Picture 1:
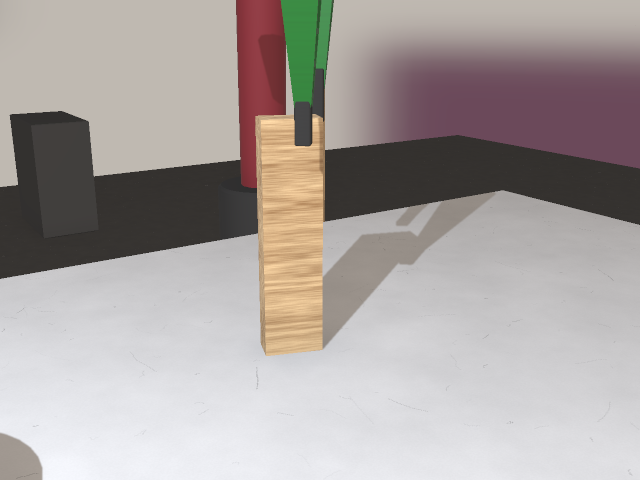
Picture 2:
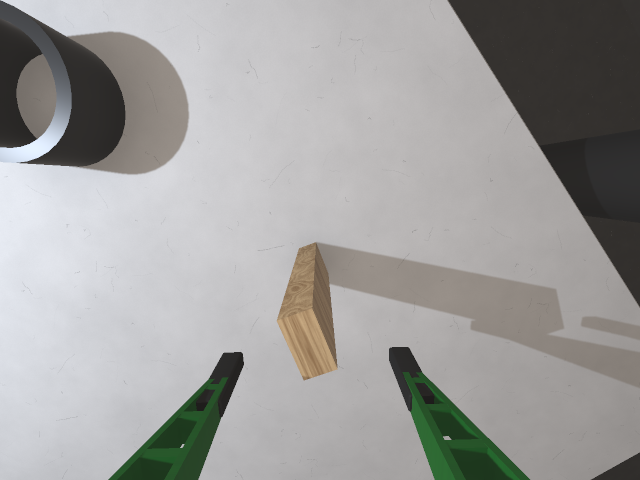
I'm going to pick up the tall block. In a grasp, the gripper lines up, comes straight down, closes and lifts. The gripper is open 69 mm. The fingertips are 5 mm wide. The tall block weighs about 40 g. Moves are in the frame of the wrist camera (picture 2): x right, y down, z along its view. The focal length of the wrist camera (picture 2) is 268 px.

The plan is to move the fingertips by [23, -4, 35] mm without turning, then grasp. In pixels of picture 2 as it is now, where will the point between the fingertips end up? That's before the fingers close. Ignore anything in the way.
[354, 325]

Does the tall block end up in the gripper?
No.

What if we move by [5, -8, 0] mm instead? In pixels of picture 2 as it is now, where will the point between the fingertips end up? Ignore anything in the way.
[325, 339]

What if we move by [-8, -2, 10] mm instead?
[301, 344]

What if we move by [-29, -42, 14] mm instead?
[261, 265]

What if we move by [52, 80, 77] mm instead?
[385, 417]
